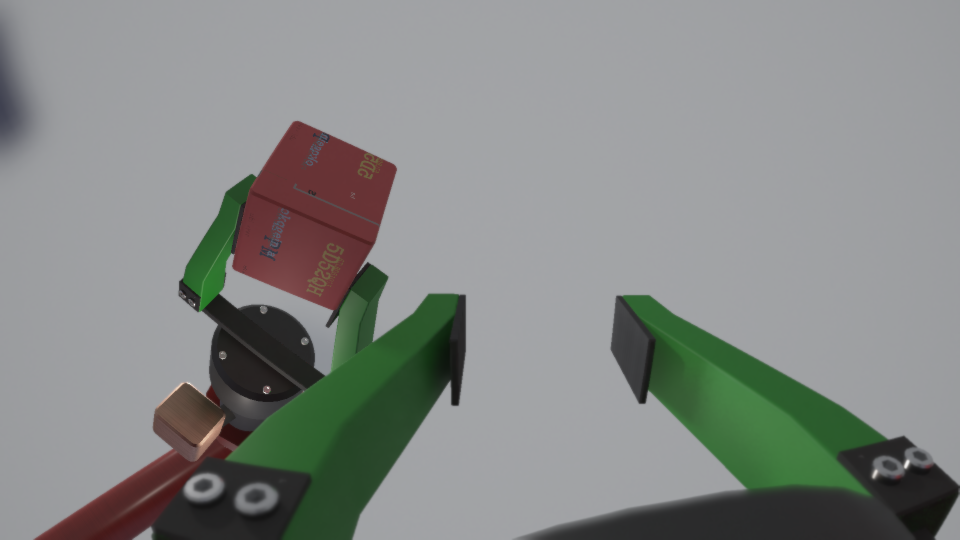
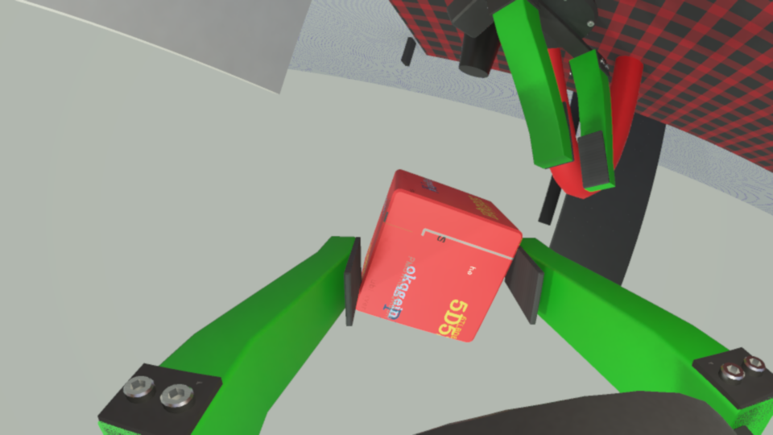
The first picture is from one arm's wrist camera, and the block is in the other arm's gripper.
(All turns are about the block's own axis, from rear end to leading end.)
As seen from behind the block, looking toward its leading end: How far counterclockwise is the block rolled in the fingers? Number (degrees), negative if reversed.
-19
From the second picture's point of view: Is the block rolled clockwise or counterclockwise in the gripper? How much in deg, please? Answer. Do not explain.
Clockwise, 19°
